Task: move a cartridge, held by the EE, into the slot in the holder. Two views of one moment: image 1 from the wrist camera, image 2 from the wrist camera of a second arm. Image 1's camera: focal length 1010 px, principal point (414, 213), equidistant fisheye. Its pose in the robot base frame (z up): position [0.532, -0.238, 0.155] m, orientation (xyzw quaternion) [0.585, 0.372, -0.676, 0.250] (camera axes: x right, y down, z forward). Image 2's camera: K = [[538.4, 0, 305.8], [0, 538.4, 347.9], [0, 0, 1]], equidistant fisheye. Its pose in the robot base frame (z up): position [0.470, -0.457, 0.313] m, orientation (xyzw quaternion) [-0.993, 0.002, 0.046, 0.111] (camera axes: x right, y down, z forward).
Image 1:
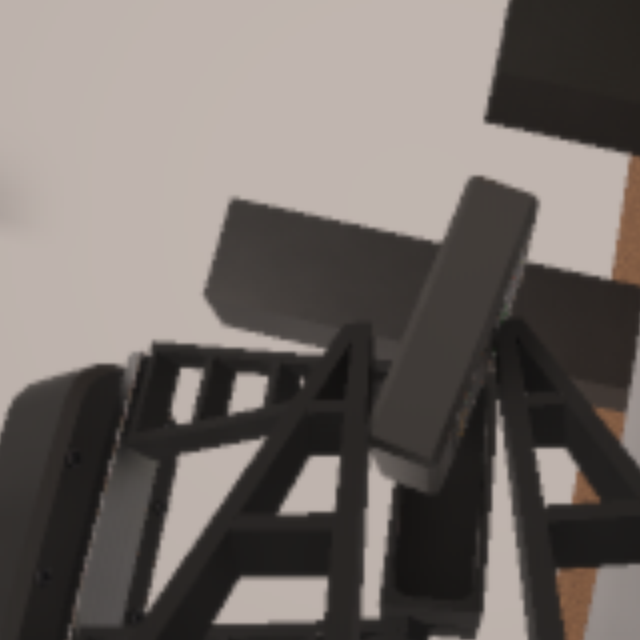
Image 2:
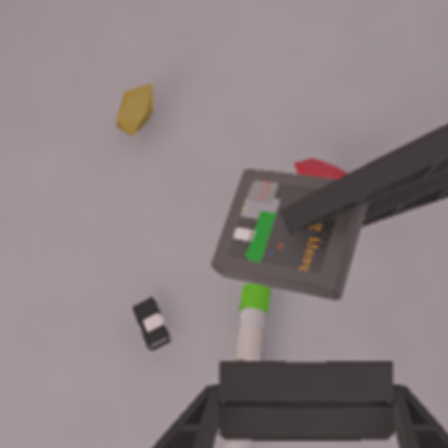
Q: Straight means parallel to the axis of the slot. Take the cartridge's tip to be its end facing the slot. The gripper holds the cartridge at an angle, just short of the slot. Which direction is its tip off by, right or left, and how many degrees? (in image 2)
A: Left, 16 degrees

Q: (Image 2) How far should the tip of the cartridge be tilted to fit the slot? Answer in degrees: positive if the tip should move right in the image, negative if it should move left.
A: +16°

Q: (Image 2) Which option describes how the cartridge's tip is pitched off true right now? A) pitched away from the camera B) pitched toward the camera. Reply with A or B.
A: A

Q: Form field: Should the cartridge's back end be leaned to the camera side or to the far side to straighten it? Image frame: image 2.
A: The back end should be leaned 2° to the far side.

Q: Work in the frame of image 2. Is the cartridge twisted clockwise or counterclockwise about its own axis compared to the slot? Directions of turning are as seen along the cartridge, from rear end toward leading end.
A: clockwise

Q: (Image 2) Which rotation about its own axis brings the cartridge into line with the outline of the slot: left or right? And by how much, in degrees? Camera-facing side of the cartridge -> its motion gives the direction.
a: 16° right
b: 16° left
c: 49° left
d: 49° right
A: a

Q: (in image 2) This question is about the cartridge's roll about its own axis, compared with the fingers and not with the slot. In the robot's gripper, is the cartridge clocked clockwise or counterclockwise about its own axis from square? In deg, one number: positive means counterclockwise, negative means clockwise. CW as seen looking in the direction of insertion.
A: -23
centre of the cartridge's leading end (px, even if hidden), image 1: (452, 372)
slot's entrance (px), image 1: (443, 482)
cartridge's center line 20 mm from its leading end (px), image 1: (453, 345)
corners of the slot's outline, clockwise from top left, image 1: (415, 372), (490, 379), (474, 602), (390, 594)
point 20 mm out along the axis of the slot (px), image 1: (448, 440)
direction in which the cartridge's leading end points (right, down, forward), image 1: [0.03, 0.37, 0.93]
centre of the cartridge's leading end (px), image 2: (273, 284)
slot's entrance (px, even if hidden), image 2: (306, 364)
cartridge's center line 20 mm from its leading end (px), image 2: (290, 228)
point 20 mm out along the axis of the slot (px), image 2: (306, 303)
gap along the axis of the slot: 26.1 mm
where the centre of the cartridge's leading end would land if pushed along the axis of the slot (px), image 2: (272, 364)
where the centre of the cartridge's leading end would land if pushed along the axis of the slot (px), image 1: (445, 434)
